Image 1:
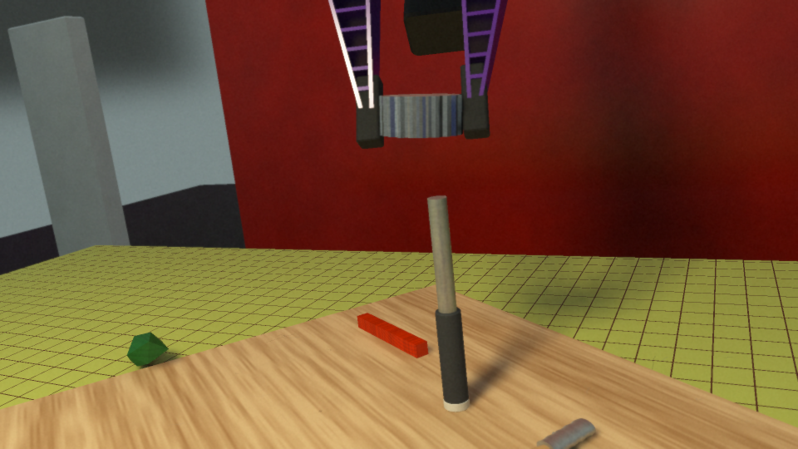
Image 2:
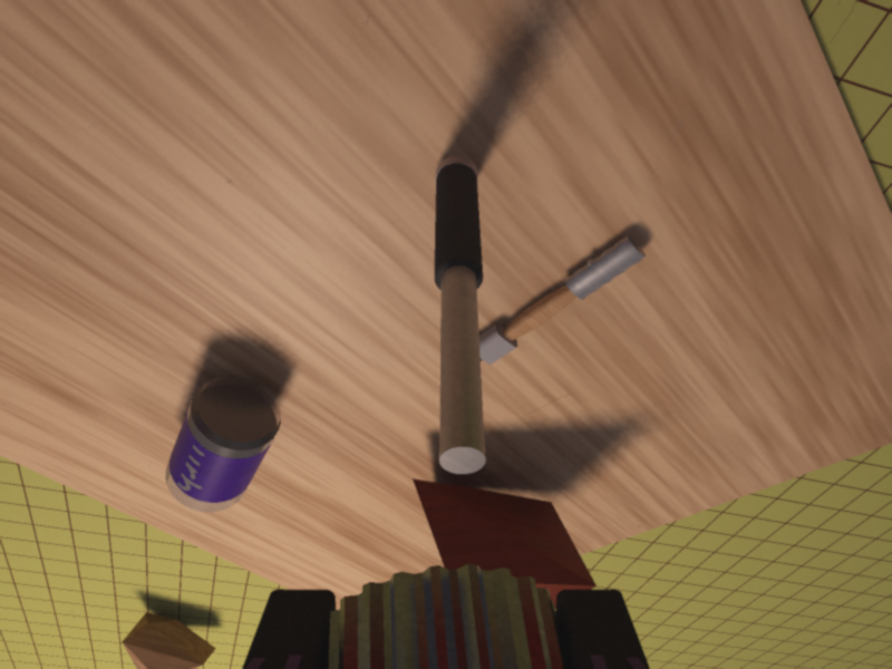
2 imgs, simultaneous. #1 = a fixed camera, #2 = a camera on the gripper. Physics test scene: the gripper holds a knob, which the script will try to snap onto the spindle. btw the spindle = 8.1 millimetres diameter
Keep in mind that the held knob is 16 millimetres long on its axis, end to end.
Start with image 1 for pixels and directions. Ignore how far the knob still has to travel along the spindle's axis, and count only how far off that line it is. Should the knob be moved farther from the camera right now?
Yes
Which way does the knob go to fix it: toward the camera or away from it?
Away from the camera, 1.6 mm.
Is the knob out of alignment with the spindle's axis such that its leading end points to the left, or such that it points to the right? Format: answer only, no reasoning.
Left
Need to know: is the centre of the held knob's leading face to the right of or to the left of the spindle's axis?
Left
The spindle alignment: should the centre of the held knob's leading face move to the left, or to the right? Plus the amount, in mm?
Right, 3.8 mm
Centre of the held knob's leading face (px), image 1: [421, 134]
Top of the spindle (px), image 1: [436, 197]
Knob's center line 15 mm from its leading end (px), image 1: [421, 96]
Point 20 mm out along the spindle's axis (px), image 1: [432, 149]
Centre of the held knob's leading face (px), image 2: [441, 619]
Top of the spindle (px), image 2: [462, 460]
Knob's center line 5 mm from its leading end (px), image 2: [444, 654]
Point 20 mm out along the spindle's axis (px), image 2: [464, 568]
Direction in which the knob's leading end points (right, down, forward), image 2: [-0.09, -0.69, 0.72]
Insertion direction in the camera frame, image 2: [0.00, -0.70, 0.72]
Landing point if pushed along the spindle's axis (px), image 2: [442, 467]
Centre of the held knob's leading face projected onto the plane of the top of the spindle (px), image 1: [427, 199]
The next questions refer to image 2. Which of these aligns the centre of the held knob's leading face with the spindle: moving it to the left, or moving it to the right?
Right
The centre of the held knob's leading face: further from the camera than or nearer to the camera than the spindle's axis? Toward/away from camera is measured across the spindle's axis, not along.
Further
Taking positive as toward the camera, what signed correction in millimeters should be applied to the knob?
+2.1 mm
